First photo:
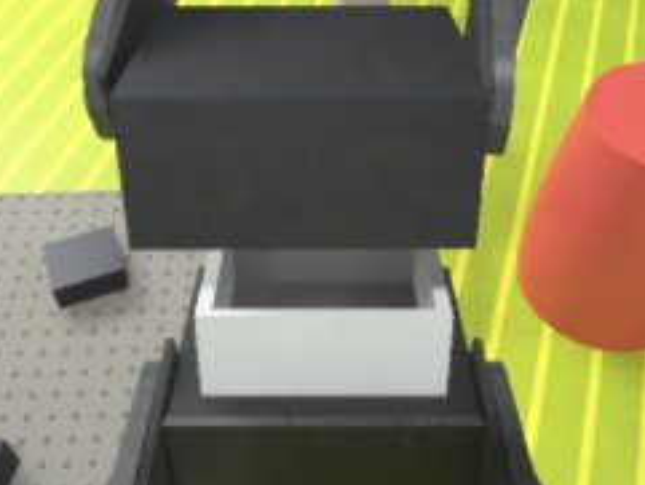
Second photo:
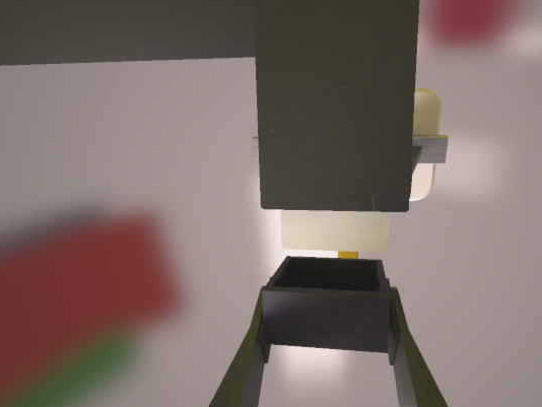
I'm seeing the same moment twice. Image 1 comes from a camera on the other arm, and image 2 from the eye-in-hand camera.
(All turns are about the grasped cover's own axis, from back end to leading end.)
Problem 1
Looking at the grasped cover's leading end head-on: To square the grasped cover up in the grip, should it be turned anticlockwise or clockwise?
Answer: Anticlockwise
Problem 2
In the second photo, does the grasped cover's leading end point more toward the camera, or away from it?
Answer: Toward
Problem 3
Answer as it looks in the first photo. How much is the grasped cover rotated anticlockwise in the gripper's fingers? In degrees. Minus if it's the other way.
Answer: 6
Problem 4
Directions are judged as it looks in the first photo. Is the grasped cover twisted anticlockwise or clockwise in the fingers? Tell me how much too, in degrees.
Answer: Anticlockwise, 6°
